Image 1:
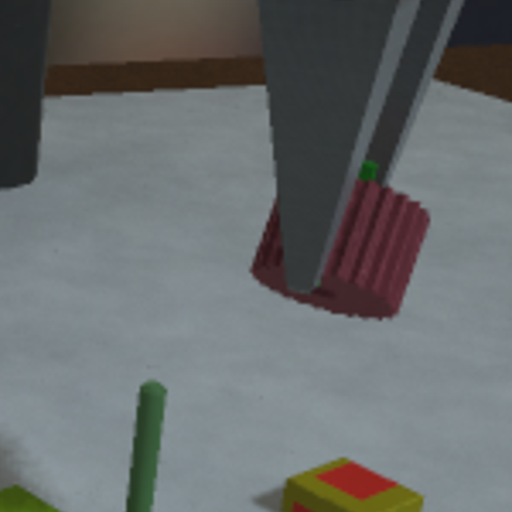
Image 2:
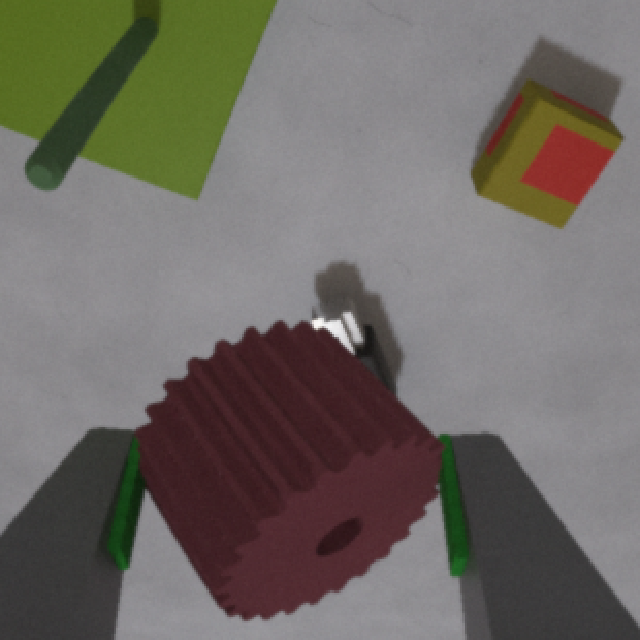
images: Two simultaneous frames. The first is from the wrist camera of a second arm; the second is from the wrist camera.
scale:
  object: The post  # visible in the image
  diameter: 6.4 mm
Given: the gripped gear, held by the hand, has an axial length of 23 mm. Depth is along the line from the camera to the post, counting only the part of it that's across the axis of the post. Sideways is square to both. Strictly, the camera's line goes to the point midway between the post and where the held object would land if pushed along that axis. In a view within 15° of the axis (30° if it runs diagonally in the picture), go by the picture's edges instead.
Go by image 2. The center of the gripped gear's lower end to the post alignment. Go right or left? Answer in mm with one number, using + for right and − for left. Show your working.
Leading end at (246, 417), post at (40, 176)
Gap along the axis ≈ 19.3 mm
Pushed straight on, it lands at (256, 328)
Its miss has a component of 256.5 px right
Scale that way ≈ 6.45 px/mm
Offset = 256.5 / 6.45 = 39.8 mm
=> -39.8

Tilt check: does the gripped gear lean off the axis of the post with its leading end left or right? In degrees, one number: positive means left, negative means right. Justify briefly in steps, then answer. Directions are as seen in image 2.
Leading end at (246, 417)
20 mm back along its center line: (325, 518)
If it were straight, that would be at (233, 535)
The difference has a component of 82.7 px right
At about 7.72 px/mm, that's 82.7 / 7.72 = 10.7 mm
Its tail end leans asin(10.7 / 20) = 32° that way, so its leading end points left
=> 32

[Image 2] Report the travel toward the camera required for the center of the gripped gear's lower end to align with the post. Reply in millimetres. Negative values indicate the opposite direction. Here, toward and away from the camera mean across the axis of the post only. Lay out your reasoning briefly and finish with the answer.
Image 2: leading end at (246, 417), post at (40, 176)
Image 1: leading end at (322, 292), post at (153, 383)
Let g be the gap along the axis, d the offset away from image 2's camera, and s the offset to the right in image 2
s ≈ 39.7 mm
In image 2 it looks 12.9 mm out along the axis: 0.62 g + 0.75 d - 0.23 s = 12.9
In image 1 it looks 26.0 mm out along the axis: 0.92 g - 0.27 d + 0.3 s = 26.0
Solving: g = 19.3 mm, d = 13.5 mm
=> 13.5
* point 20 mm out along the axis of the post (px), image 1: (163, 304)
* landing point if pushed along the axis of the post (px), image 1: (309, 366)
